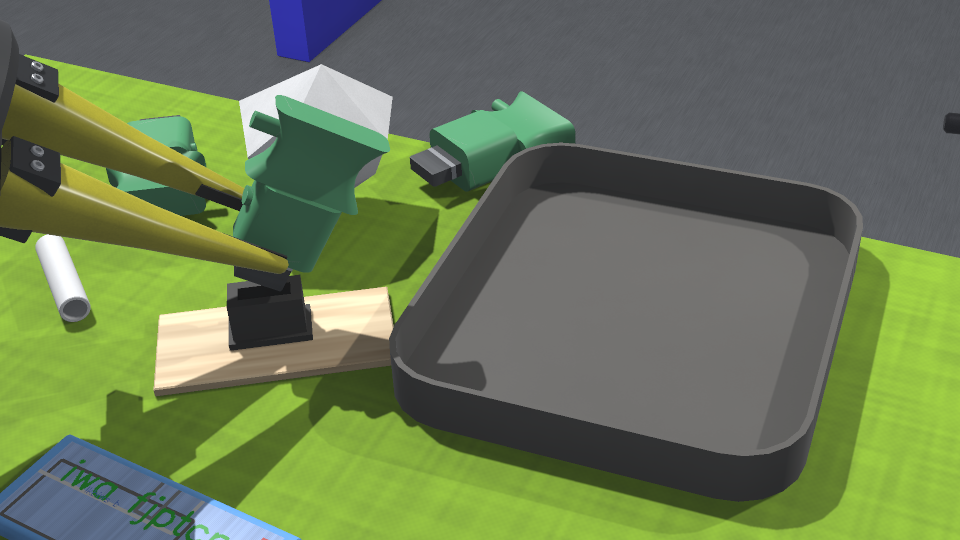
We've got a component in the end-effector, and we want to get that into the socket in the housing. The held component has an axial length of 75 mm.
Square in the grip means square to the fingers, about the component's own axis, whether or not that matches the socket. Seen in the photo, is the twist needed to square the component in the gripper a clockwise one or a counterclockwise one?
It's a counterclockwise twist.
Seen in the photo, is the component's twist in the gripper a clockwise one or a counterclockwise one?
It's a clockwise twist.
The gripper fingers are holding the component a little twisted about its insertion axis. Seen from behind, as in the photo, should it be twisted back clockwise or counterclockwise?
Counterclockwise
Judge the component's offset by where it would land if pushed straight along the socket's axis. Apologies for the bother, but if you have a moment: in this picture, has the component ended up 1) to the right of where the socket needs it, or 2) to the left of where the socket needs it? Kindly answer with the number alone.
2
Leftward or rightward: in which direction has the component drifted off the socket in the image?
Leftward
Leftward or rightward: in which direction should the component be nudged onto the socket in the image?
Rightward
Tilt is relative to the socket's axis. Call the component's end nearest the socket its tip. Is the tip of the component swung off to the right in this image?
No.
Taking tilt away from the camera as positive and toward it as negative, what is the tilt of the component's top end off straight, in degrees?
+2°
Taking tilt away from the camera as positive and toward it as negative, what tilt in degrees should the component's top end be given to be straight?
-2°
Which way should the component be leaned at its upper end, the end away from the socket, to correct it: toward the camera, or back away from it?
Toward the camera
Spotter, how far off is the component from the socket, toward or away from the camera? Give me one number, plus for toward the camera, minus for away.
-1.3 mm
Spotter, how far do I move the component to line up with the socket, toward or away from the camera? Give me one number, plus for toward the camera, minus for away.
+1.3 mm
